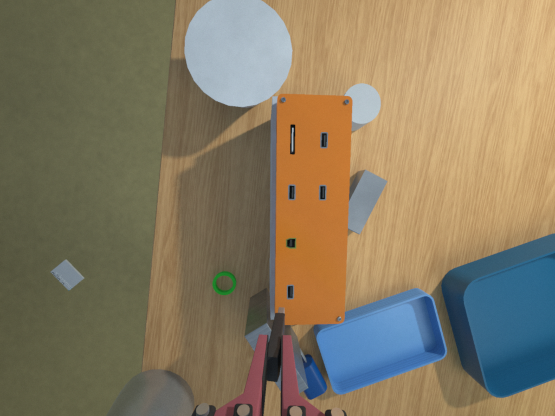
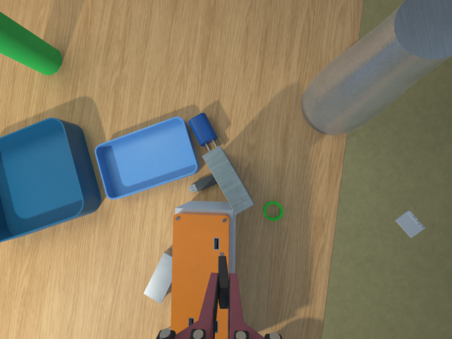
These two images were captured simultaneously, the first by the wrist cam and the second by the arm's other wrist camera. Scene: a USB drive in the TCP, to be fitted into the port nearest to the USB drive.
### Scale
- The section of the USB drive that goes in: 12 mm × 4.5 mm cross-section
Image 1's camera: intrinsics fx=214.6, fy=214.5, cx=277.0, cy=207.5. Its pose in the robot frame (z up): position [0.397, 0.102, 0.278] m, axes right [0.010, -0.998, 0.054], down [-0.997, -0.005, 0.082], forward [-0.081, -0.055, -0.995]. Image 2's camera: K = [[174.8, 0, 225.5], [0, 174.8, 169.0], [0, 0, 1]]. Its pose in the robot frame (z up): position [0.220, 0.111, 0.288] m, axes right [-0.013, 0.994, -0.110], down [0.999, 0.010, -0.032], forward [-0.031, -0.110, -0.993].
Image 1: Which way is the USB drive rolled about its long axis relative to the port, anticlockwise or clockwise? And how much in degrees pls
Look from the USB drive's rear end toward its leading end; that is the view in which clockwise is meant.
0°
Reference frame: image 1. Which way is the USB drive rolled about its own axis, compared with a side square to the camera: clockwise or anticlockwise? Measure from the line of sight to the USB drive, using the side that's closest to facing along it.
anticlockwise
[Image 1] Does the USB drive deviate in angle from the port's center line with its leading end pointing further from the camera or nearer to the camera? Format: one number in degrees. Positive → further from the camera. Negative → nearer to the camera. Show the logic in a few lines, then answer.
Leading end at [281, 314]
50 mm back along its center line: [273, 364]
If it were straight, that would be at [288, 366]
The difference has a component of 4.1 px nearer to the camera
At about 1.68 px/mm, that's 4.1 / 1.68 = 2.4 mm
Its rear end leans asin(2.4 / 50) = 3° that way, so its leading end points further from the camera
Answer: 3
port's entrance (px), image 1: [290, 292]
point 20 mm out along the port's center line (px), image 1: [292, 303]
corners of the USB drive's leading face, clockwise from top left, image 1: [278, 306], [284, 307], [284, 322], [278, 321]
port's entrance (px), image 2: [216, 243]
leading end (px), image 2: [221, 258]
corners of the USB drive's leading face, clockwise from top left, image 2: [219, 252], [224, 252], [223, 264], [219, 264]
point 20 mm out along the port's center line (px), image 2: [213, 251]
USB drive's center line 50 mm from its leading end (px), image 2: [224, 294]
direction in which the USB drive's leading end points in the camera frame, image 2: [-0.06, 0.01, 1.00]
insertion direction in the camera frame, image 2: [0.11, 0.03, 0.99]
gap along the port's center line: 36.0 mm
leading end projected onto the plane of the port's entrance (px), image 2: [225, 243]
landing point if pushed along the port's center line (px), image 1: [278, 292]
